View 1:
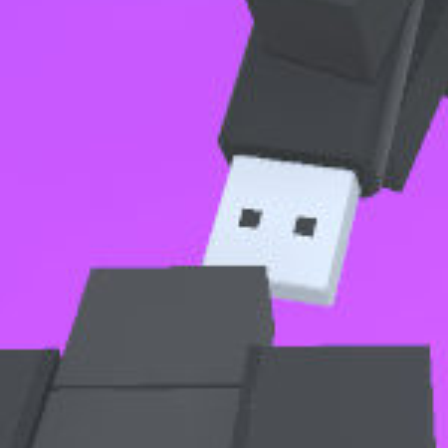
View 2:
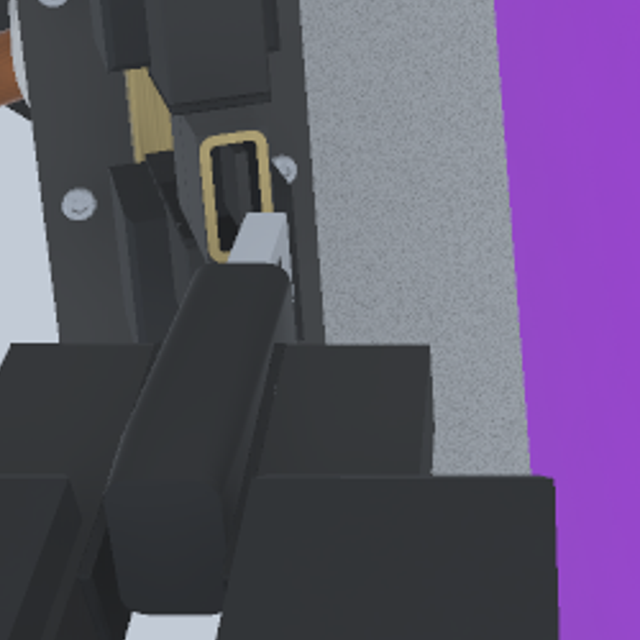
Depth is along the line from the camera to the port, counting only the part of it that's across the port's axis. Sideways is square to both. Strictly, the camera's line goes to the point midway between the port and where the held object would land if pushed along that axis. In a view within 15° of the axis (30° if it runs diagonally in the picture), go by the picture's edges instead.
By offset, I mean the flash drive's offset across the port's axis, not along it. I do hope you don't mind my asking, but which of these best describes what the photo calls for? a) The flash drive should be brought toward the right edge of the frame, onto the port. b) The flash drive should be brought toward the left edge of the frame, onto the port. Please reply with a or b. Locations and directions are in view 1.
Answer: b

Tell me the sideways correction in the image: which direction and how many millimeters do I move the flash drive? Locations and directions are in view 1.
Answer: Left, 7.0 mm

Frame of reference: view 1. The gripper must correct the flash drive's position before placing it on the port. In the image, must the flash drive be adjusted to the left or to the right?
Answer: To the left

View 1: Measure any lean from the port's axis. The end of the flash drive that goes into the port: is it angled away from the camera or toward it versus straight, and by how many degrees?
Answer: Away from the camera, 26°

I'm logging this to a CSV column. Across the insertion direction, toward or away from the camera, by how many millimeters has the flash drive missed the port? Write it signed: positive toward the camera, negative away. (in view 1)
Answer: -0.7

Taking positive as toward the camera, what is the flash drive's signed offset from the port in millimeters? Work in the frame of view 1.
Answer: -0.7 mm

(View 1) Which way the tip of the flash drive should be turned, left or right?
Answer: It should be turned to the right.

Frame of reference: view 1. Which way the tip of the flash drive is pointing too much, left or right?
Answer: It points too much to the left.
